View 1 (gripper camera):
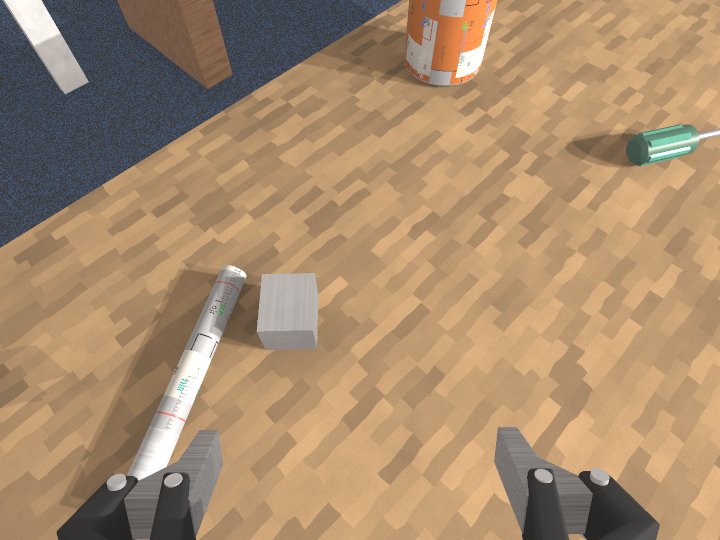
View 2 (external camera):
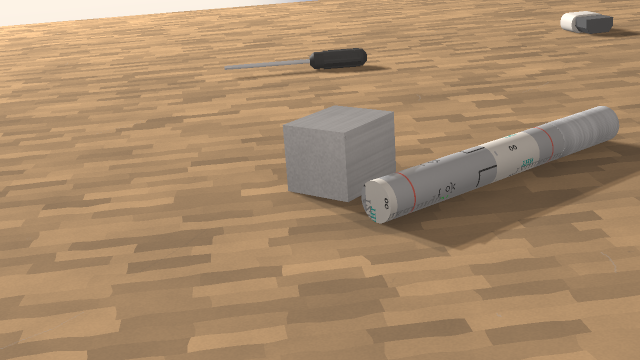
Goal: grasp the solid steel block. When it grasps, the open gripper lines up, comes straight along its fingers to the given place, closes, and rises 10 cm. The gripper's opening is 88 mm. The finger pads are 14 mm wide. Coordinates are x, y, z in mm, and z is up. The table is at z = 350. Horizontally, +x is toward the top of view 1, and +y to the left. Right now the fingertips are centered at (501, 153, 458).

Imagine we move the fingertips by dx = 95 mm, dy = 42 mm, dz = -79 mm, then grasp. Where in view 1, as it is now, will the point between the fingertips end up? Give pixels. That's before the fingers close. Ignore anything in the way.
(284, 294)

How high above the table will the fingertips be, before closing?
29 mm

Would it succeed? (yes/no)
yes

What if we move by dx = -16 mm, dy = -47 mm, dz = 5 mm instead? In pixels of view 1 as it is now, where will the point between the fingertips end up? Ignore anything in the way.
(516, 500)

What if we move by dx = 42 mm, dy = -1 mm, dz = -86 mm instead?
(360, 391)

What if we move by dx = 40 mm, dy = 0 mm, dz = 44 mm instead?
(358, 268)

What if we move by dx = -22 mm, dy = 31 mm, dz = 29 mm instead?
(232, 521)
